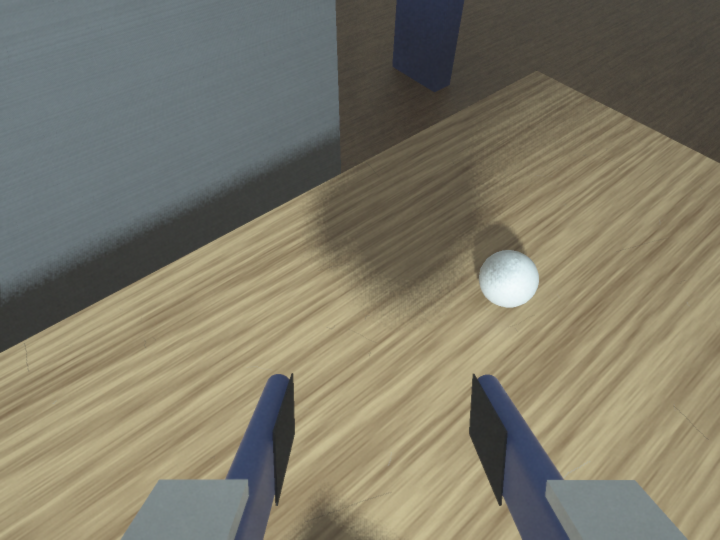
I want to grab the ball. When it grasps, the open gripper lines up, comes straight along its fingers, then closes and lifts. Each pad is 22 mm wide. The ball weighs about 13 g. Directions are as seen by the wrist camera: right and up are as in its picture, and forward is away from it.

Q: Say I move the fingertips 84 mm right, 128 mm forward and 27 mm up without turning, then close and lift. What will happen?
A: It's held firmly, and lifts cleanly.

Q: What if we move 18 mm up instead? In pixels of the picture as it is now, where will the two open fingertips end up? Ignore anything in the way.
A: (294, 350) and (470, 350)

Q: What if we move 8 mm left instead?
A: (269, 403) and (445, 404)
